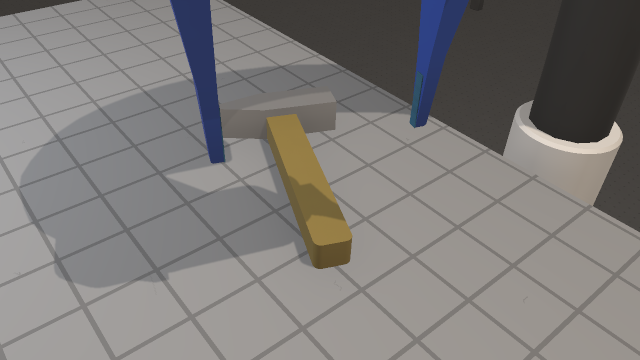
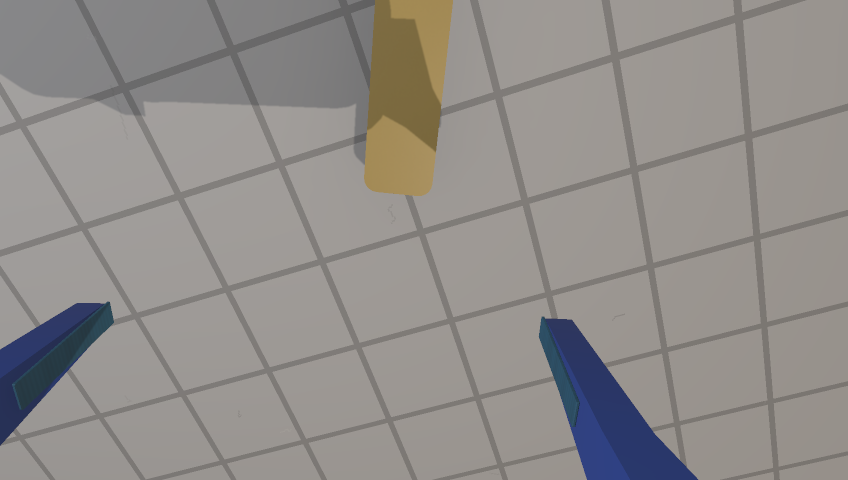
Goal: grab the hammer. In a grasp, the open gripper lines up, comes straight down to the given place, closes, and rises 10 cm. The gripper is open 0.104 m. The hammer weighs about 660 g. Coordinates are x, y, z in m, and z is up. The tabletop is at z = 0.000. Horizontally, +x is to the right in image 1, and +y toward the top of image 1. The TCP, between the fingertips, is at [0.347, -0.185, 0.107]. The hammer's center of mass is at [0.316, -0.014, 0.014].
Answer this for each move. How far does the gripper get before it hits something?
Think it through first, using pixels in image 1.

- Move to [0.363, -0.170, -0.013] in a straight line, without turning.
Path of the gripper's tip: [322, 141] to [341, 274]
Height above the table: 0.107 m to -0.013 m
After 0.110 m, a finger hits the table at [411, 249].
Answer: About 0.110 m
